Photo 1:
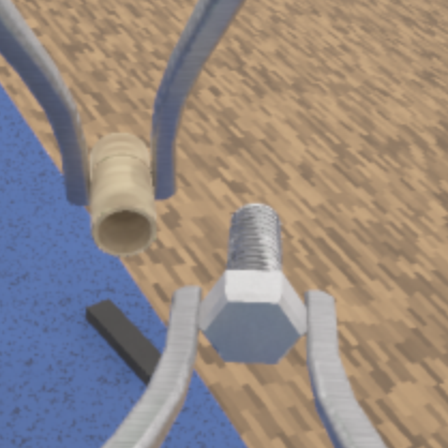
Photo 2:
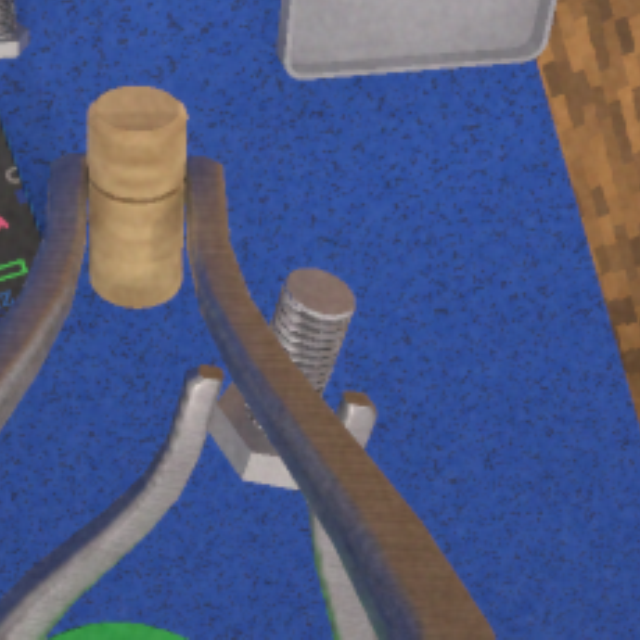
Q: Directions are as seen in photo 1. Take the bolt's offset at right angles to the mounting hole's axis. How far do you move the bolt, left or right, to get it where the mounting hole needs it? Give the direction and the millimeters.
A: 30 mm left
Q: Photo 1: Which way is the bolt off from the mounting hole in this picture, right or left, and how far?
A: Right, 30 mm
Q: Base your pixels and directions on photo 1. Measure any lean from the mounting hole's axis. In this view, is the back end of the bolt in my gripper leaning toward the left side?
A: Yes
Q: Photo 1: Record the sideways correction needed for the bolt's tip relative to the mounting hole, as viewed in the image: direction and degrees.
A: Left, 11°
